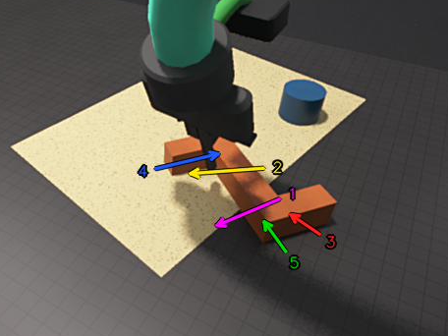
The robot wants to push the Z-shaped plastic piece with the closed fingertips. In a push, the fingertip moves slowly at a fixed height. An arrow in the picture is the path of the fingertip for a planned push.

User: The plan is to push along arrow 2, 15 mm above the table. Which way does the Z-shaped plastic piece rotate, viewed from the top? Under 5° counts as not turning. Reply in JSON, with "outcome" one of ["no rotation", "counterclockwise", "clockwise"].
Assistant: {"outcome": "counterclockwise"}
